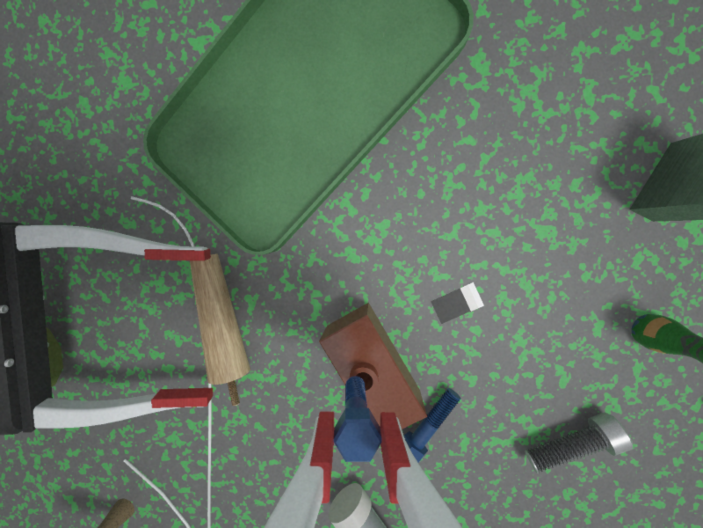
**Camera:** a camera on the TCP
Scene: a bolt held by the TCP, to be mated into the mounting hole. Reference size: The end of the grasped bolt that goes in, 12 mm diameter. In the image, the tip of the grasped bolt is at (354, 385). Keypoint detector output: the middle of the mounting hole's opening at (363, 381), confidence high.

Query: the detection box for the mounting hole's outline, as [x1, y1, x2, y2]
[353, 372, 373, 390]

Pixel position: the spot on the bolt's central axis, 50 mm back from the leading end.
(357, 430)

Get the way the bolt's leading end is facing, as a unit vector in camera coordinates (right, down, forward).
[-0.01, -0.03, 1.00]

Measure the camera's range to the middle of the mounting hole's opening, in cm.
21.5 cm

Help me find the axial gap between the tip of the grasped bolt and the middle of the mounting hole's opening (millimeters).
7 mm

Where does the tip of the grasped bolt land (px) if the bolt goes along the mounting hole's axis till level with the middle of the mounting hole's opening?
(355, 379)

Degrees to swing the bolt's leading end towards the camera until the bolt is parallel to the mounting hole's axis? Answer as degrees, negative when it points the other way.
5.0

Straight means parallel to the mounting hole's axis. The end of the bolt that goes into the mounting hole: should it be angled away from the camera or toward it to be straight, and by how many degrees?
Toward the camera, 5.0°

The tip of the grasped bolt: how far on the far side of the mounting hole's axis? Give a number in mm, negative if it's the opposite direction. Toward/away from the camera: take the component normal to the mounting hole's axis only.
-1

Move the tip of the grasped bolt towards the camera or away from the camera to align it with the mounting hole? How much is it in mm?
away, 1 mm

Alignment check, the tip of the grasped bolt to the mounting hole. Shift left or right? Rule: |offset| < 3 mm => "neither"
right

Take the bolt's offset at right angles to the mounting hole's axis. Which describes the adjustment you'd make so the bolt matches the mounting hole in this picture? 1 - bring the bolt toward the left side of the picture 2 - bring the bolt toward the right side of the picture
2

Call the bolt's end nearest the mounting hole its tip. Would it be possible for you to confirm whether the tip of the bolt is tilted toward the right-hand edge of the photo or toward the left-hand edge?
It is tilted toward the left-hand edge.
